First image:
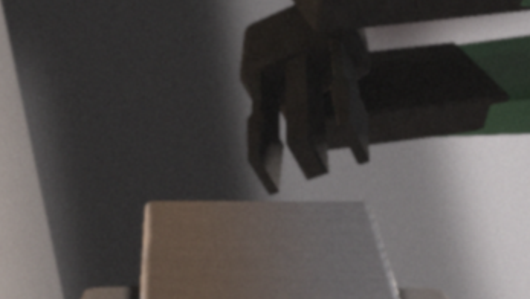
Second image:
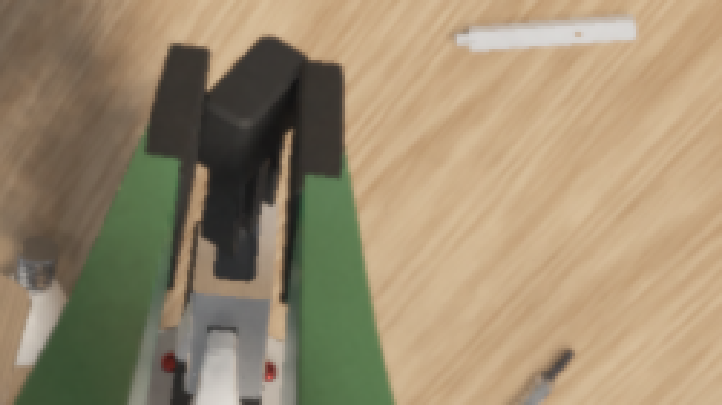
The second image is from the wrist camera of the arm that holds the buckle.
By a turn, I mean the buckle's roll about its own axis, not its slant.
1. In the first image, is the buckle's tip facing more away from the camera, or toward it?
toward
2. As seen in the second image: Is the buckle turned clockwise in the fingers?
yes
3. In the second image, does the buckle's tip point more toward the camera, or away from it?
away
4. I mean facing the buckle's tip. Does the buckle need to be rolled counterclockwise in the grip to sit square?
no
